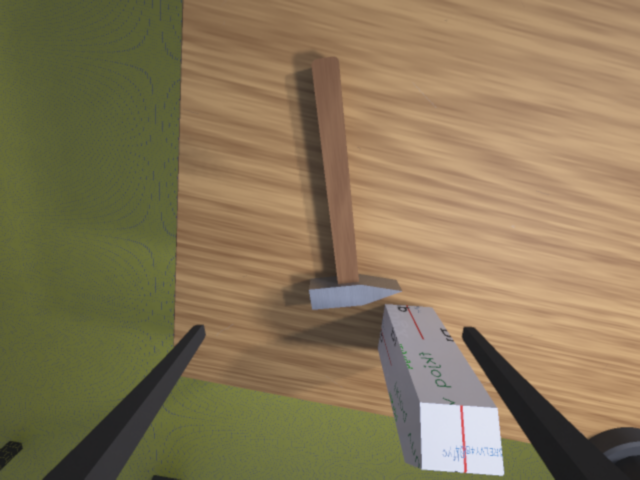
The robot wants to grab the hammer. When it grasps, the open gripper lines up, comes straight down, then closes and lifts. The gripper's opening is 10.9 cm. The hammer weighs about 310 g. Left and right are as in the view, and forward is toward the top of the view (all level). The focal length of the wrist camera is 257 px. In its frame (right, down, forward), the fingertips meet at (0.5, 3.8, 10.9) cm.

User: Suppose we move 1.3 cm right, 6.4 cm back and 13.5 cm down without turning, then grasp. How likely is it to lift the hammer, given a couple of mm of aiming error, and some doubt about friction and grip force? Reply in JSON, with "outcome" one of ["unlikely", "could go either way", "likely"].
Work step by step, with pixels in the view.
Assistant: Open fingertips: (288, 293) and (397, 294)
Their height above the table: 1.3 cm
Way in: clear.
The fingers overlap it by 1.0 cm from their tips.
They meet a corner or a slope.
That's too steep for friction to hold.
Answer: {"outcome": "unlikely"}
